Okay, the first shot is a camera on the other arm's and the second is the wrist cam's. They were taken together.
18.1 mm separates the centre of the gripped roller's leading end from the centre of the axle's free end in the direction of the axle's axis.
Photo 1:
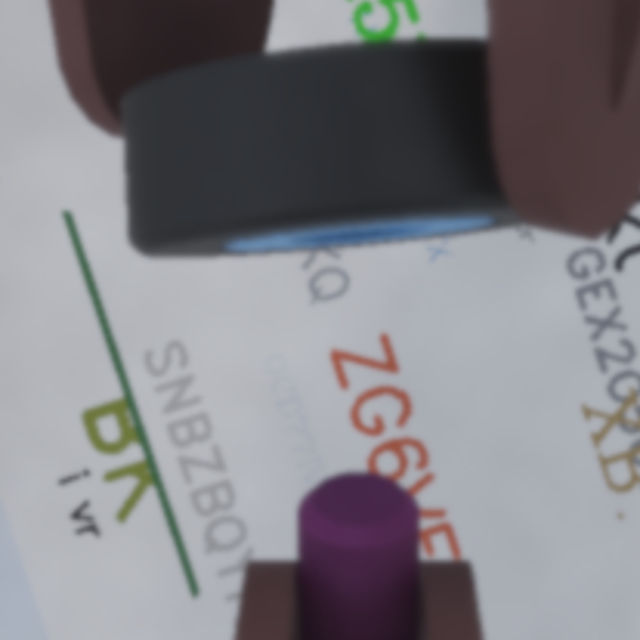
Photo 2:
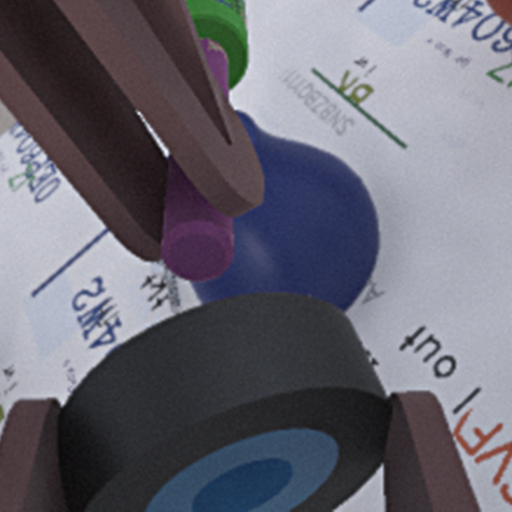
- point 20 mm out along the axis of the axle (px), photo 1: (358, 222)
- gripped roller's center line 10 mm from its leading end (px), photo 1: (346, 92)
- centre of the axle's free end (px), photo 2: (197, 257)
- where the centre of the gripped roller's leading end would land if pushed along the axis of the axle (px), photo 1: (359, 475)
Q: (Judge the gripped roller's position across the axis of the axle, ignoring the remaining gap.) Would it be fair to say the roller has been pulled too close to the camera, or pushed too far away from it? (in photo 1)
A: pushed
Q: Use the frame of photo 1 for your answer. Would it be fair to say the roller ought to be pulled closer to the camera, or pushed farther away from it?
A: pulled
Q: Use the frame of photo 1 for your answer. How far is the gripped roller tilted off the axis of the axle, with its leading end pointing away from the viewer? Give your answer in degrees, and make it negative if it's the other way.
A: -25
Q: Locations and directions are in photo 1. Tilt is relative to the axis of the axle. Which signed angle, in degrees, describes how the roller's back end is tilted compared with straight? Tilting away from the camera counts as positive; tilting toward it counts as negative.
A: +25°
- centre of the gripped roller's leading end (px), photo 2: (208, 388)
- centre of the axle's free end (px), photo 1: (358, 497)
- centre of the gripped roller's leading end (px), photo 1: (359, 235)
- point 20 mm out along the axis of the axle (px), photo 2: (194, 384)
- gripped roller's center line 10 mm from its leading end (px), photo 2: (241, 485)
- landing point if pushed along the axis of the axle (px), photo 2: (209, 273)
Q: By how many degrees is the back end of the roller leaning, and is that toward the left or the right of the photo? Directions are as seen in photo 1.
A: 5°, toward the left.
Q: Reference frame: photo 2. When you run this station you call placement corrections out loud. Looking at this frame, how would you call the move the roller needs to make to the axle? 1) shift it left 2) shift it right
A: 1
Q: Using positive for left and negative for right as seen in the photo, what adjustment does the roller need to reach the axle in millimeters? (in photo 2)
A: +1.5 mm
